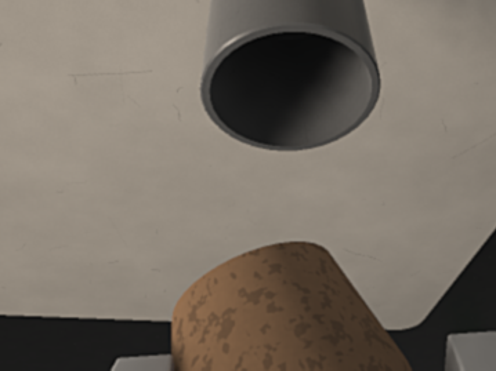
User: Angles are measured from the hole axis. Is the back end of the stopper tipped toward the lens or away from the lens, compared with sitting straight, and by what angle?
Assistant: Away from the lens, 2°

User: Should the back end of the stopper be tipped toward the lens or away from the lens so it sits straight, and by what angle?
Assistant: Toward the lens, 2°

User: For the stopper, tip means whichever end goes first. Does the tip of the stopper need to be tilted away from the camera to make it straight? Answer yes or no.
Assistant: yes

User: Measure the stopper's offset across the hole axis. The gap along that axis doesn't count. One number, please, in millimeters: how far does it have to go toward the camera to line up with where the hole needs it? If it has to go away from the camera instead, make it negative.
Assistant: +2.2 mm

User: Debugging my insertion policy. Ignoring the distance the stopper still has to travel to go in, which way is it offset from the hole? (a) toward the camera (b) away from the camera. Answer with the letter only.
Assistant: b

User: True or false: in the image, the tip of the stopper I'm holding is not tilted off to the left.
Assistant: False

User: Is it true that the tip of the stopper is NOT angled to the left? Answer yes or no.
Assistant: no

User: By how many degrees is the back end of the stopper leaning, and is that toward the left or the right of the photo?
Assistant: 17°, toward the right.

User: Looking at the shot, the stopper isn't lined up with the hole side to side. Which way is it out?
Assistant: Left
